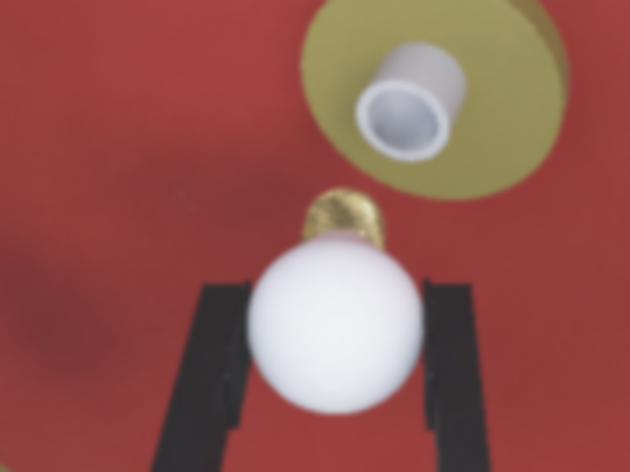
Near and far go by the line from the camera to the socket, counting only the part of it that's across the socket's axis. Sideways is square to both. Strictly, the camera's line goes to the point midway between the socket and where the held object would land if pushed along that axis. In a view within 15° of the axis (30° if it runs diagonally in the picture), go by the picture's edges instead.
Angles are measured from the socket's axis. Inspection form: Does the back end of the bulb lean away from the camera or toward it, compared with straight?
The back end leans 15° toward the camera.

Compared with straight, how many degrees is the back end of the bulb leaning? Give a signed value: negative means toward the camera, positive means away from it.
-15°

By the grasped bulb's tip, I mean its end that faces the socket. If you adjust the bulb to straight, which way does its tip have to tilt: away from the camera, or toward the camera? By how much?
Toward the camera, 15 degrees

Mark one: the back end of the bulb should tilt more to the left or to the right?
left

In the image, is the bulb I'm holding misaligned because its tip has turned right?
No

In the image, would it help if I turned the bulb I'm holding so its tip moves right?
Yes
